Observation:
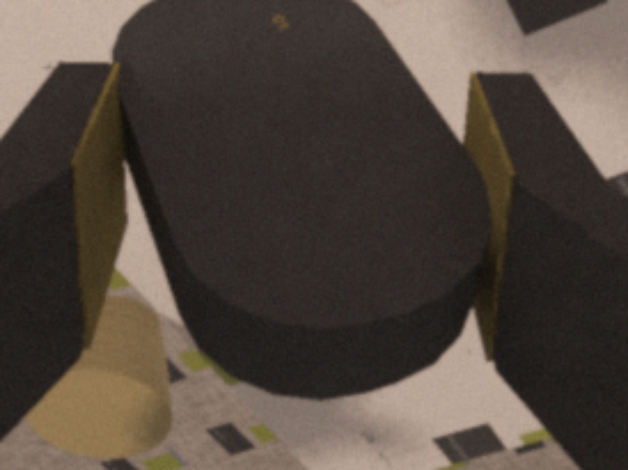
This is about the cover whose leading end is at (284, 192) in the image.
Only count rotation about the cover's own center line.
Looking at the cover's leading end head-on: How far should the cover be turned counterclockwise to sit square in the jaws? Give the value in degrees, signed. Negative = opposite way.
22
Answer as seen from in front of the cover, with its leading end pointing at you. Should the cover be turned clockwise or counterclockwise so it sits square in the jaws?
counterclockwise
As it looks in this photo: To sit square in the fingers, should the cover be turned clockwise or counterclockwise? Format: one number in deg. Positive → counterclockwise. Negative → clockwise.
-22
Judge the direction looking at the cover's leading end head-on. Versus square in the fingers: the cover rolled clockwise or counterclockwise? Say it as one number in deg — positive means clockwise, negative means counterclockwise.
22
